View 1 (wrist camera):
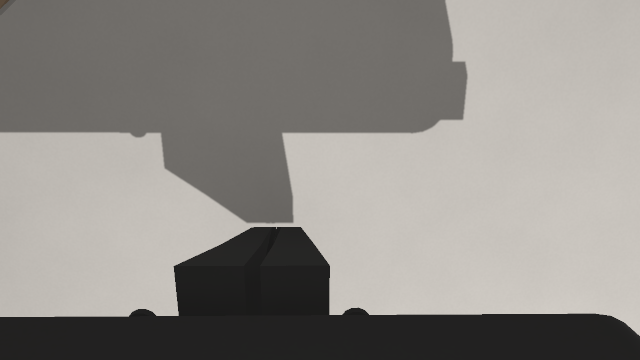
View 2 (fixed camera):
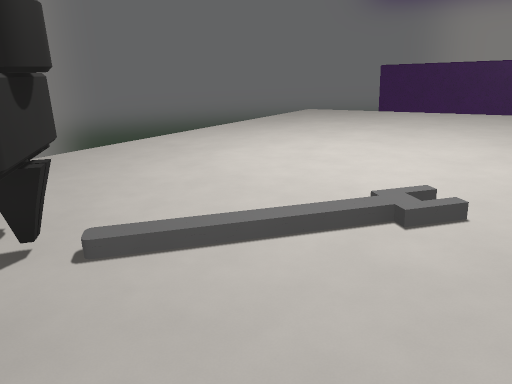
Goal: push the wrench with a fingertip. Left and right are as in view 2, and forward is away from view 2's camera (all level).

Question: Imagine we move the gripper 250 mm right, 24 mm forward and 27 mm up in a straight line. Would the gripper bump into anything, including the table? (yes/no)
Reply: yes
